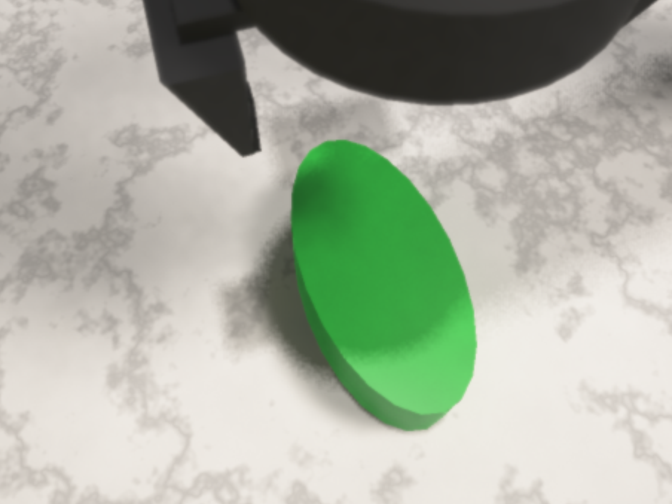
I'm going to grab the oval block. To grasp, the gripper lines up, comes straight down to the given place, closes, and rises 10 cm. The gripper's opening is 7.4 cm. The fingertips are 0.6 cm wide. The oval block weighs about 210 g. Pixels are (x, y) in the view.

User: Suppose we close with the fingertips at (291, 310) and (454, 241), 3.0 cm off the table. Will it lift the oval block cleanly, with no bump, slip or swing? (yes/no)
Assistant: yes
